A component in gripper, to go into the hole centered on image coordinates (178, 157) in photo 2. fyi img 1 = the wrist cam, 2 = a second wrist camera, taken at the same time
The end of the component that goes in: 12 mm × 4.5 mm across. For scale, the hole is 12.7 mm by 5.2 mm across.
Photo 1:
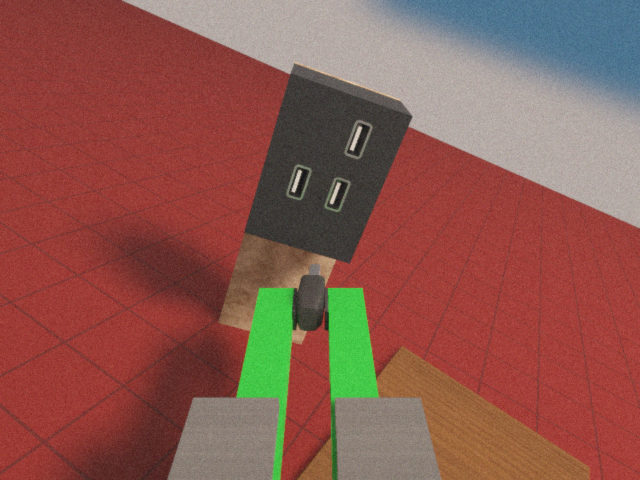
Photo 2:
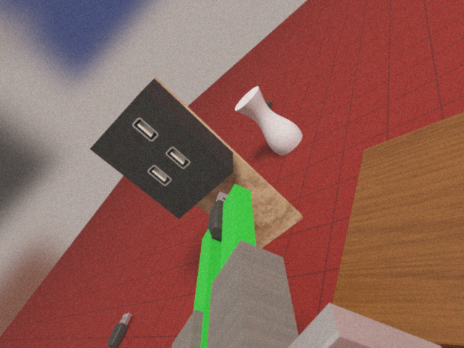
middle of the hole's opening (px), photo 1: [337, 194]
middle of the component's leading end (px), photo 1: [315, 276]
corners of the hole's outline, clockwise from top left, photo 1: [336, 178], [348, 182], [338, 210], [326, 206]
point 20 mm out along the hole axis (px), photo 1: [339, 215]
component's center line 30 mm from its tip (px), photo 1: [308, 314]
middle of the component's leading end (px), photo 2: [227, 198]
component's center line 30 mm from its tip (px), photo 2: [221, 230]
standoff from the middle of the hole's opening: 4.1 mm
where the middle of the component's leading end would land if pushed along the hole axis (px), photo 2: [227, 194]
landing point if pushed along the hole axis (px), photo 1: [315, 271]
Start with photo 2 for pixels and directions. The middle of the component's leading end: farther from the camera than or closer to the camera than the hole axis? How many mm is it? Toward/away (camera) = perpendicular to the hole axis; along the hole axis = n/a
farther, 19.1 mm
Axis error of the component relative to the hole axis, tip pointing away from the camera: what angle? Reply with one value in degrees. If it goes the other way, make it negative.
-3
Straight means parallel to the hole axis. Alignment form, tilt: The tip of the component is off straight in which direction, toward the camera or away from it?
The tip is off straight by 3° toward the camera.
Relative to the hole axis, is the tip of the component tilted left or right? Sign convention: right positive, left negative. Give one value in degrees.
4
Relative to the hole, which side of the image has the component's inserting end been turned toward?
Right
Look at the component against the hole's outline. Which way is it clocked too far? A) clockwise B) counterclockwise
B
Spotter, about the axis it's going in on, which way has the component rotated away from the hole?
Counterclockwise
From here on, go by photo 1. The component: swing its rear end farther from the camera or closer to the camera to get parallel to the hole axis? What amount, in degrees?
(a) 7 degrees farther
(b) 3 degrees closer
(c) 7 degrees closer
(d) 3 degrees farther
d
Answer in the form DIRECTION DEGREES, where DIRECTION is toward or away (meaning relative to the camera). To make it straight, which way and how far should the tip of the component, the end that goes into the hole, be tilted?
toward 3
